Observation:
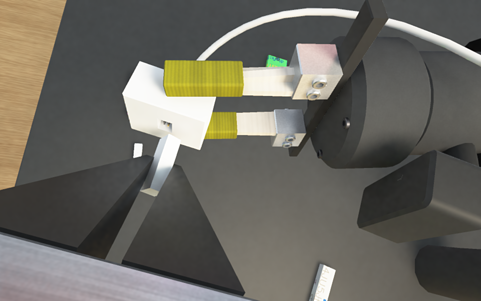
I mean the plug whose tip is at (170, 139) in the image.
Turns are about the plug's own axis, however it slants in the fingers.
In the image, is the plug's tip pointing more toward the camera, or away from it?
away

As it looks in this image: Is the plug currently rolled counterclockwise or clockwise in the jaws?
clockwise
